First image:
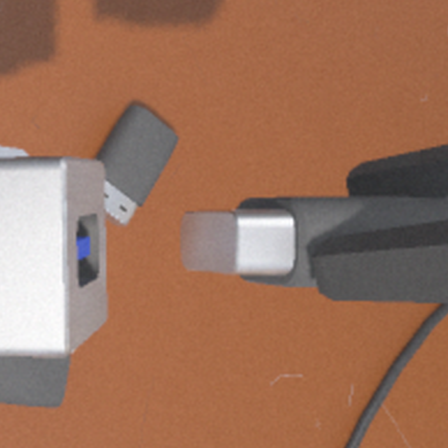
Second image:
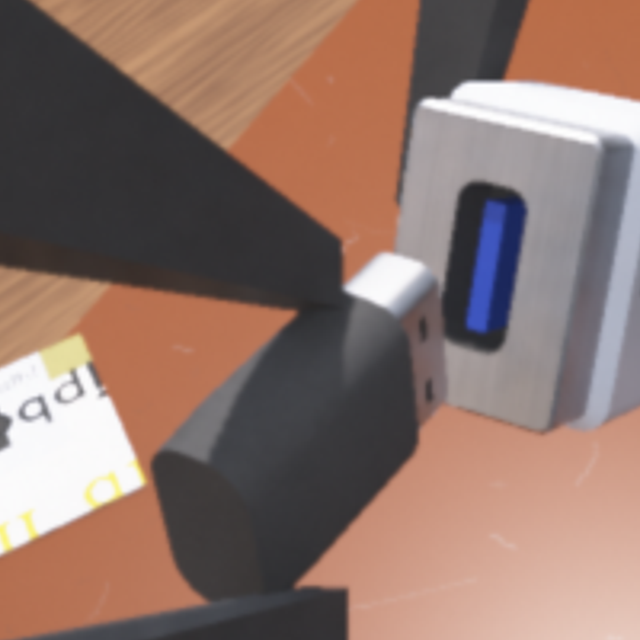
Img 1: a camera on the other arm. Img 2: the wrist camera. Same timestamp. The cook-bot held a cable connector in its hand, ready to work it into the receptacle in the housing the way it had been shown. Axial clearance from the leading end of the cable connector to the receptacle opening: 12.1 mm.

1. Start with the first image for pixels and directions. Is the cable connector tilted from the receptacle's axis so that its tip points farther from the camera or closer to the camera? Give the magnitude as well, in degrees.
Closer, 27 deg

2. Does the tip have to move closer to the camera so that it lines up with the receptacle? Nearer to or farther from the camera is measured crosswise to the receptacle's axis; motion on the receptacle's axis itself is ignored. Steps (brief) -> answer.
The first image: tip at [206, 241], receptacle at [88, 248]
The second image: tip at [412, 329], receptacle at [481, 268]
Let g be the gap along the axis, d the offset away from the first image's camera, and s the offset downward in the first image
s ≈ -0.7 mm
In the first image it looks 12.5 mm out along the axis: 0.99 g + 0.15 d = 12.5
In the second image it looks 3.7 mm across the axis (down is positive): 0.88 d - 0.47 s = 3.7
Solving: g = 12.0 mm, d = 3.8 mm
Final answer: Yes

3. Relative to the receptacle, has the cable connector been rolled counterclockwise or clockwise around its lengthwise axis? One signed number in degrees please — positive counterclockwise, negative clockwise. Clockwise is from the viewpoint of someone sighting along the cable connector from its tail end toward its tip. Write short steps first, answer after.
Across its tip, its midline runs from [206, 210] to [206, 272]
Matched to the receptacle, that would run from [207, 210] to [206, 272]
So it's rolled about 2° clockwise
Final answer: -2

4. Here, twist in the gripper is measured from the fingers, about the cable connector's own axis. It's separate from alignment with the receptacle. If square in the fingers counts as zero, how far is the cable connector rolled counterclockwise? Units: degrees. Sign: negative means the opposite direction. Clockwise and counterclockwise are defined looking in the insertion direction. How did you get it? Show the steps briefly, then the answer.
Across its tip, its midline runs from [206, 210] to [206, 272]
Square in the fingers, that would run from [211, 213] to [201, 269]
So it's rolled about 24° clockwise
Final answer: -24

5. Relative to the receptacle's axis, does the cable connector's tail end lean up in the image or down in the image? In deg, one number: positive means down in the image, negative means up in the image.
0
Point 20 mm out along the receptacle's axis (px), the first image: [283, 247]
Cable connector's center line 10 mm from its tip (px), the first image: [291, 240]
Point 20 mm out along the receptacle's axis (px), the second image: [364, 295]
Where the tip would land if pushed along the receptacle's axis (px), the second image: [479, 310]
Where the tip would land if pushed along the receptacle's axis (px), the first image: [94, 242]
